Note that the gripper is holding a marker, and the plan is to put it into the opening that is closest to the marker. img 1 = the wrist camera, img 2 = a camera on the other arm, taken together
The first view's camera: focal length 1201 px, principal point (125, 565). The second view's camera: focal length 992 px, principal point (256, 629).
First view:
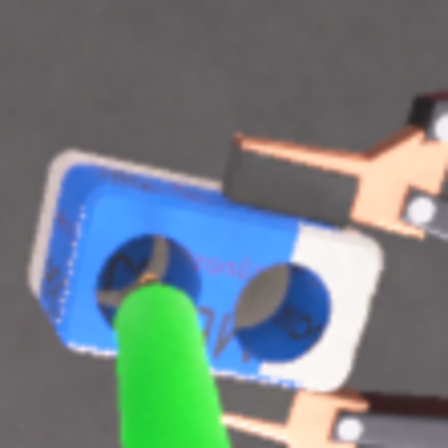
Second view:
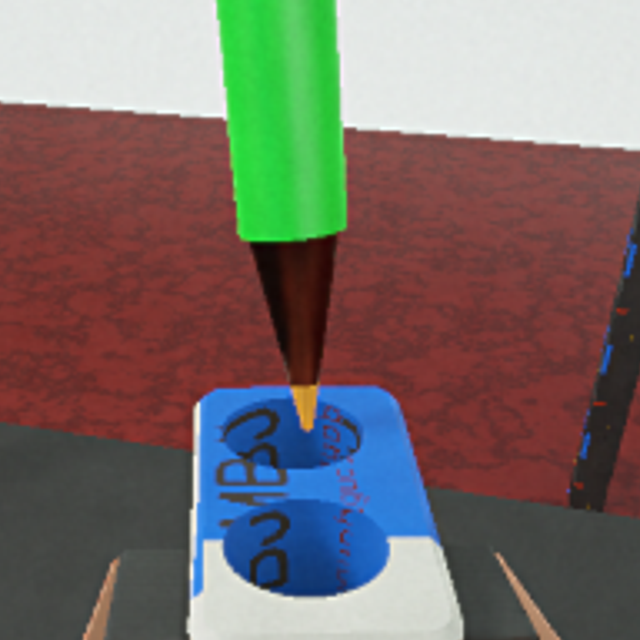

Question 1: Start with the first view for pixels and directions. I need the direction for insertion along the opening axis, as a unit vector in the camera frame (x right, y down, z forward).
[-0.21, -0.45, 0.87]
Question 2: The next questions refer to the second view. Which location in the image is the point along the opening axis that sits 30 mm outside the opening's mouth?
(299, 206)
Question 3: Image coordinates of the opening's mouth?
(292, 431)
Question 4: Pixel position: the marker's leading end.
(307, 428)
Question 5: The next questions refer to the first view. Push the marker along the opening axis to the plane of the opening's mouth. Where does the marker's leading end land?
(149, 277)
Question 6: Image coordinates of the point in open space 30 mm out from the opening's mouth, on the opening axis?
(191, 336)
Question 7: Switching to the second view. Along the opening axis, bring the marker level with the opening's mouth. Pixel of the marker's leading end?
(307, 430)
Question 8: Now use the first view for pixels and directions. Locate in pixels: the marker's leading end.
(149, 277)
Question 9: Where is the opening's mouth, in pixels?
(148, 289)
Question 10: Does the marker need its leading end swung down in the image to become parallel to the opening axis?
Yes
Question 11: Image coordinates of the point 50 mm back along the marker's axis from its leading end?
(165, 382)
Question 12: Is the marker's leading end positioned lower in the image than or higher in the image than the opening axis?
Higher
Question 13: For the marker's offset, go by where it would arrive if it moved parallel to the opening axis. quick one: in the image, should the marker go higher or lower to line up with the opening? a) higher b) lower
b
